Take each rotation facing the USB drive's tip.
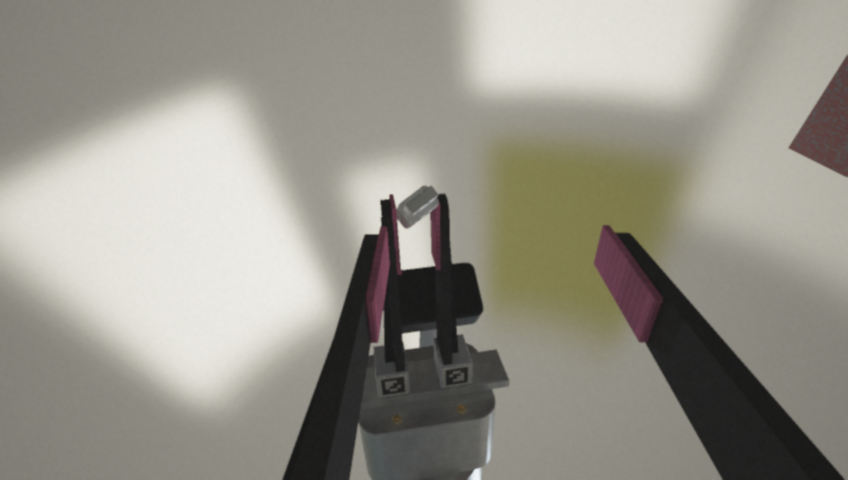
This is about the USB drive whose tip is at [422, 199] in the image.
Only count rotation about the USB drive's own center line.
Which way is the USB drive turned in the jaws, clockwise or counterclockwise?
counterclockwise

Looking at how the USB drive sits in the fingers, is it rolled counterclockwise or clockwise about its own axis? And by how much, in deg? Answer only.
counterclockwise, 31°
